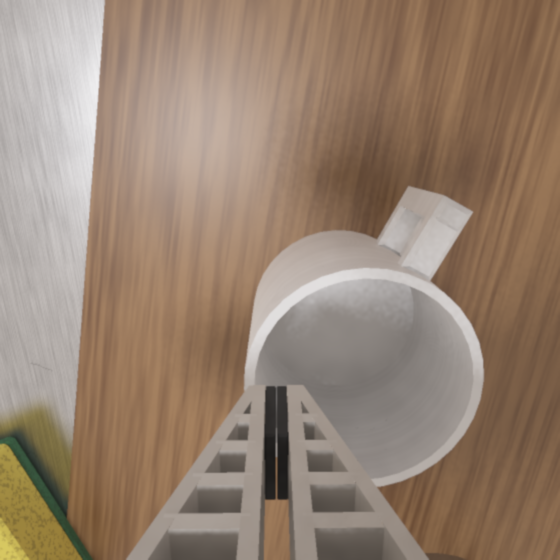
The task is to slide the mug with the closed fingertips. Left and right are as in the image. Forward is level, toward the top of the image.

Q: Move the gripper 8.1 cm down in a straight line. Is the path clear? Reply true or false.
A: false
